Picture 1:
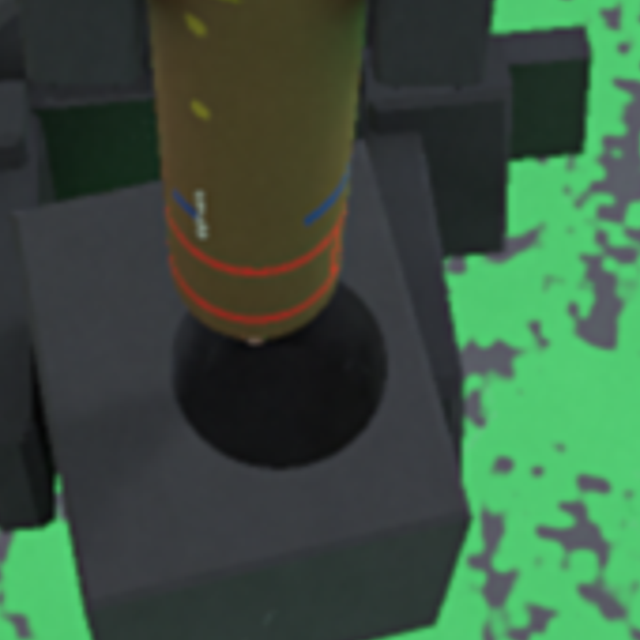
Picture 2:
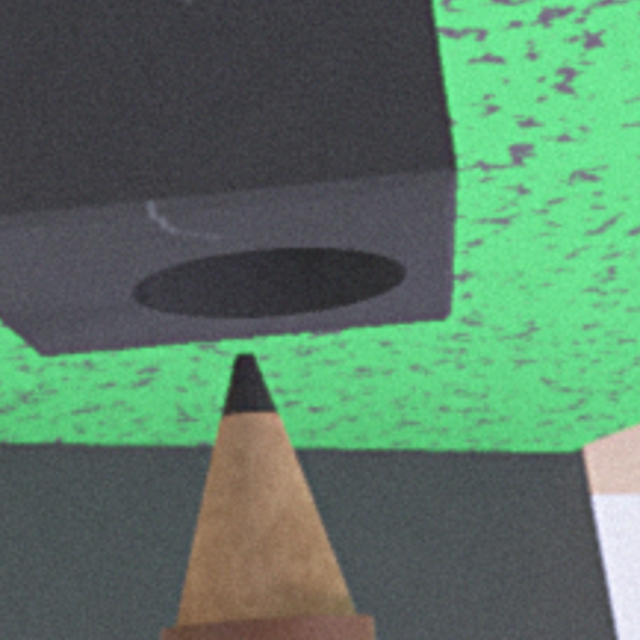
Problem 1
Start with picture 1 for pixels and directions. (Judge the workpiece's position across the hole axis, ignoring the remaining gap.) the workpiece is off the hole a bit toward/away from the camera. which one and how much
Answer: away, 1 mm
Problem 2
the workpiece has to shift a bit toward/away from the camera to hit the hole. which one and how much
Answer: toward, 1 mm
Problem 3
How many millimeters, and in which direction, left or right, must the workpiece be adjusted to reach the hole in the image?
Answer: 2 mm, right
